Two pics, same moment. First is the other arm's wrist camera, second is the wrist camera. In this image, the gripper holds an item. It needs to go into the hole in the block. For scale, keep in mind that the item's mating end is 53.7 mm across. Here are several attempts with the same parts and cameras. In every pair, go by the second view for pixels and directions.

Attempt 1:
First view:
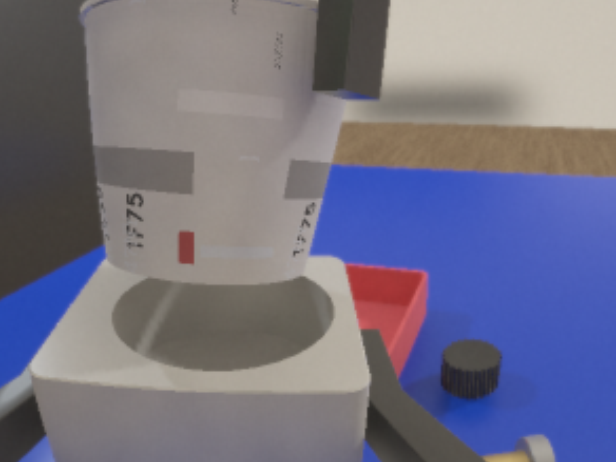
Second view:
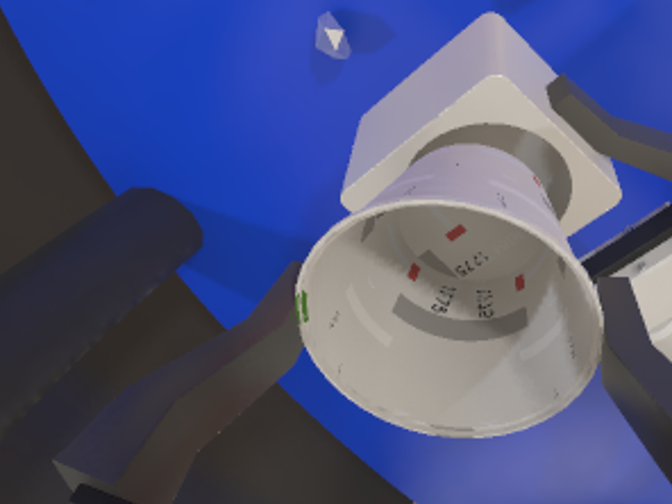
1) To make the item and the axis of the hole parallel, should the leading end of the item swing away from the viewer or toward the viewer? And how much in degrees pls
14° toward
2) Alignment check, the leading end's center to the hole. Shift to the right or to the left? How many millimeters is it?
5.9 mm right

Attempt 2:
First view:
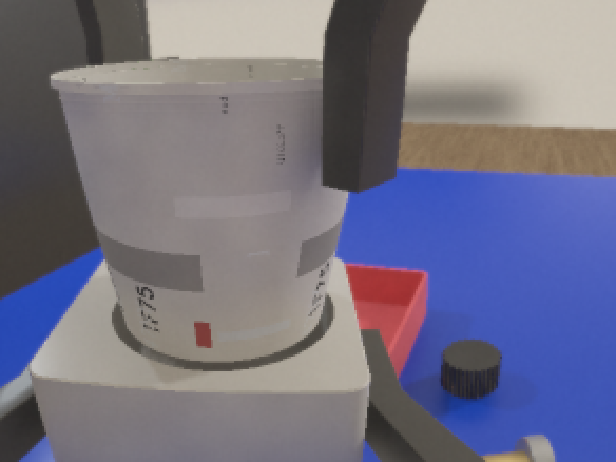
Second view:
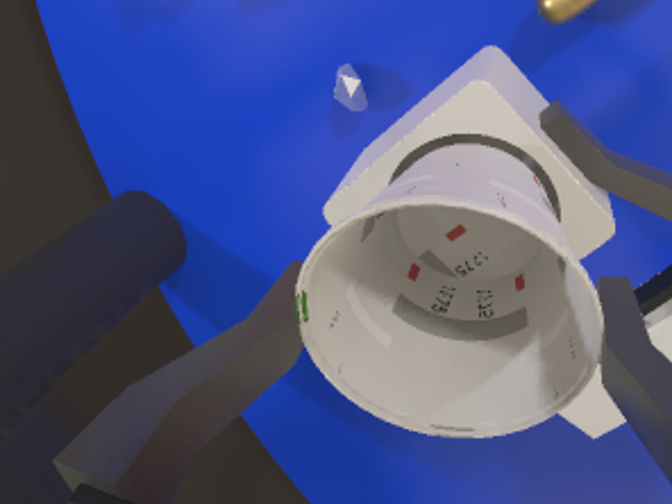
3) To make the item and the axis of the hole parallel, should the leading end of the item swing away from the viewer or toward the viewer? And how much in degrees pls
0°
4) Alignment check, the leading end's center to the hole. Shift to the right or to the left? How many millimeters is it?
0.0 mm

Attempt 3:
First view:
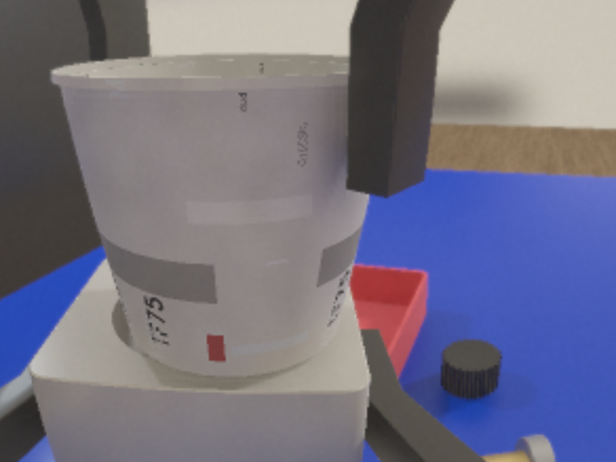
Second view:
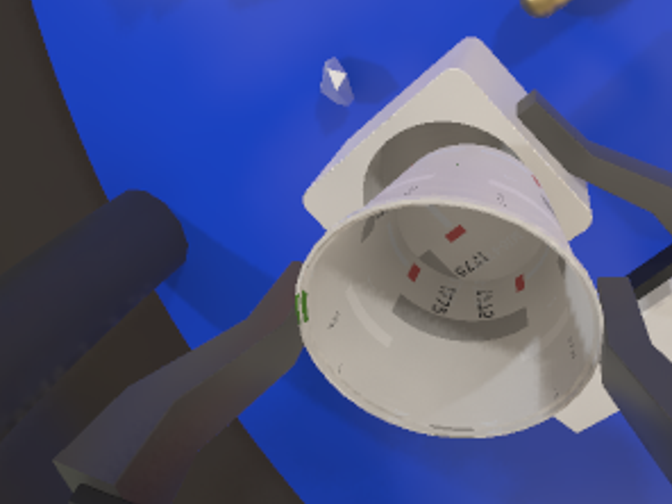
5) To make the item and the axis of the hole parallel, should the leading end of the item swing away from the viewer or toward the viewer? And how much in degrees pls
0°
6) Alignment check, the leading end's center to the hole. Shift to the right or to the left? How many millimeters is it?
8.8 mm left

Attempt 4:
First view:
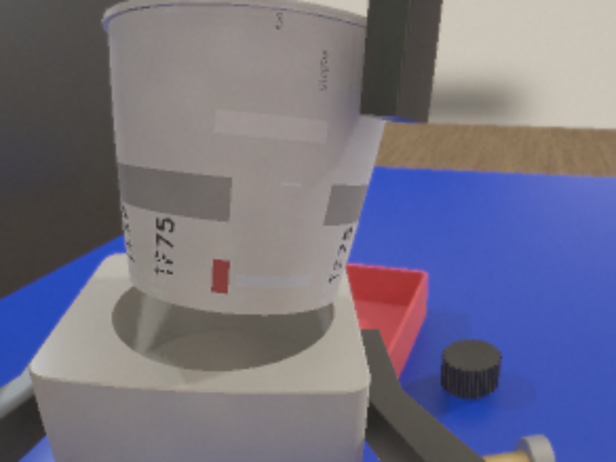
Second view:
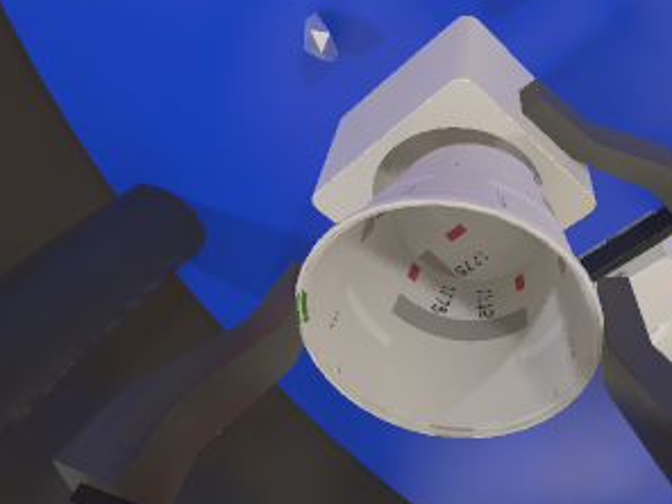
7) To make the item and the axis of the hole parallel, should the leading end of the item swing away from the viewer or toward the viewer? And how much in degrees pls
13° toward
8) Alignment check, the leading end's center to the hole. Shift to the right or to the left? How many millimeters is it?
5.0 mm left

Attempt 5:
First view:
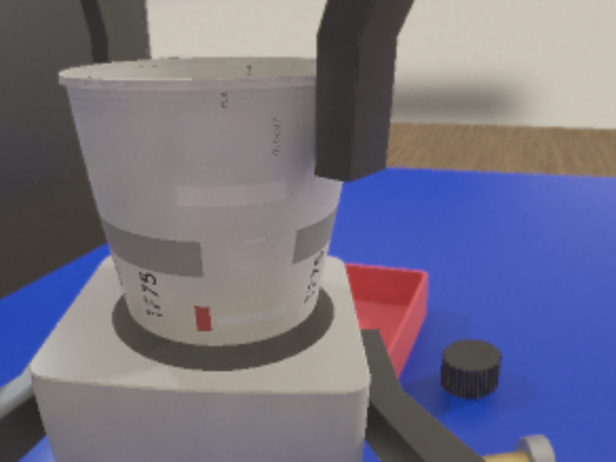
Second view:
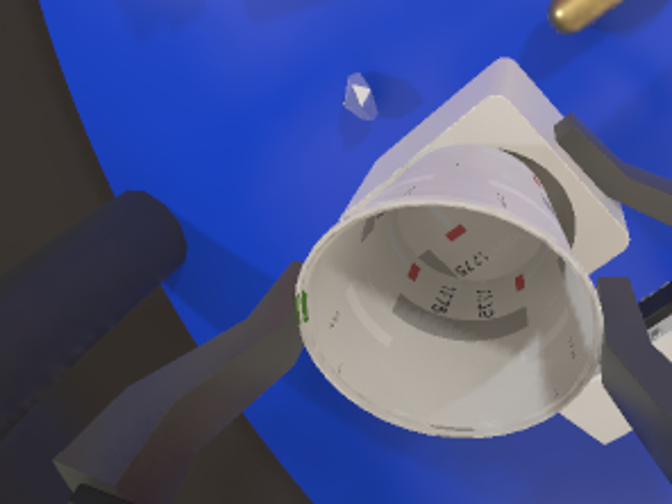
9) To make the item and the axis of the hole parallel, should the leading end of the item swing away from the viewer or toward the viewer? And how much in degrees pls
0°
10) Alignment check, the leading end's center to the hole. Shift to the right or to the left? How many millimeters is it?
6.1 mm right
